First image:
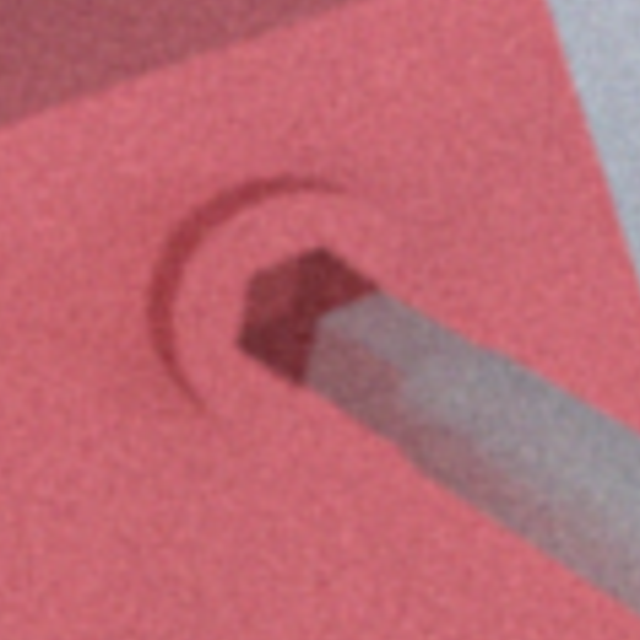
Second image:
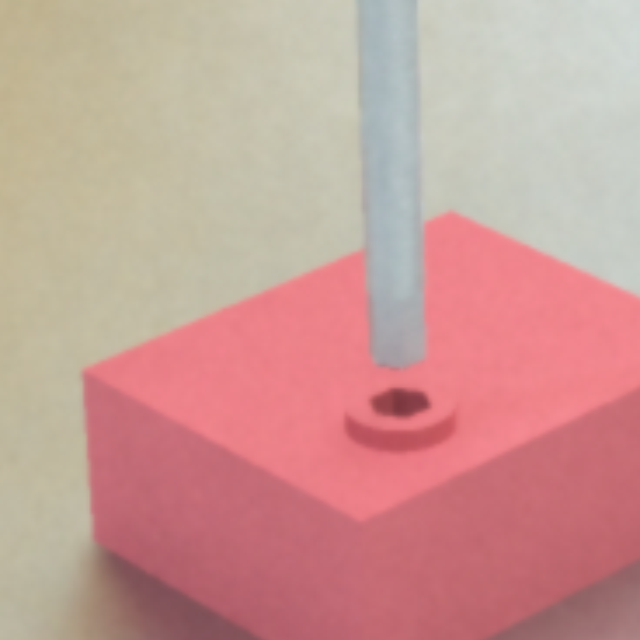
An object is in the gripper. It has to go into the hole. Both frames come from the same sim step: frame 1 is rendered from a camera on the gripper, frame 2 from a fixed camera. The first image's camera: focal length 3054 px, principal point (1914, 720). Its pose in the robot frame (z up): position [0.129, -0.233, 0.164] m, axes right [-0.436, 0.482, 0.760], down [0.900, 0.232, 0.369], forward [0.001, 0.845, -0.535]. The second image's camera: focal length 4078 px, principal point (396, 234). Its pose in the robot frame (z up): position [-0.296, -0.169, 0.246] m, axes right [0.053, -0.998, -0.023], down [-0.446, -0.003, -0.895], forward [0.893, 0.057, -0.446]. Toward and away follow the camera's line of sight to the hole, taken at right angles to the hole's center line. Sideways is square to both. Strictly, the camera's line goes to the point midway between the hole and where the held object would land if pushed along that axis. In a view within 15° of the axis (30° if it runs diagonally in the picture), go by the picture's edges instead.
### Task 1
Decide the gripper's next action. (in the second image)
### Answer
It's lined up and straight, so push it straight in.
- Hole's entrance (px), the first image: (309, 317)
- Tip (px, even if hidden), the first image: (368, 355)
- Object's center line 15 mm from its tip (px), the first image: (514, 445)
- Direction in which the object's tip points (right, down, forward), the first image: [-0.76, -0.37, 0.53]
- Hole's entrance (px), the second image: (400, 402)
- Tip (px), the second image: (397, 357)
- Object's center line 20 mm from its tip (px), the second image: (393, 211)
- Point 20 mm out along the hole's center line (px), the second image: (396, 258)
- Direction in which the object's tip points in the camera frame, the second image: [0.03, 0.90, 0.44]
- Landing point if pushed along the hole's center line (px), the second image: (398, 402)
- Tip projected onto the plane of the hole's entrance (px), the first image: (312, 320)
